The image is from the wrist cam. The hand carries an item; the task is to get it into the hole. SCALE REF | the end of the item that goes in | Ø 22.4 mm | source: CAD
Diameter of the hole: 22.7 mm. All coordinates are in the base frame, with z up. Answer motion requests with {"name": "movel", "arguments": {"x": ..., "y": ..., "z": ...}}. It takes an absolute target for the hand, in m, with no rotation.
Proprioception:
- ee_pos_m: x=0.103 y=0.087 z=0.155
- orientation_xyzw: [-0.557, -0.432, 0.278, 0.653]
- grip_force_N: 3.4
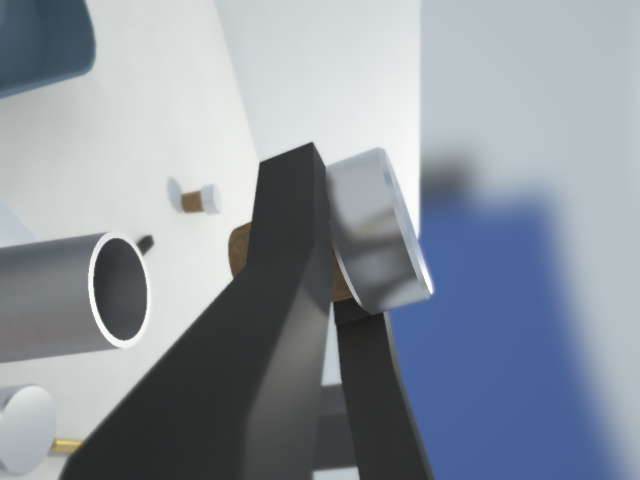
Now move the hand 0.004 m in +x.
{"name": "movel", "arguments": {"x": 0.107, "y": 0.087, "z": 0.155}}

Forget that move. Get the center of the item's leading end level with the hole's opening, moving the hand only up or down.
{"name": "movel", "arguments": {"x": 0.103, "y": 0.087, "z": 0.126}}
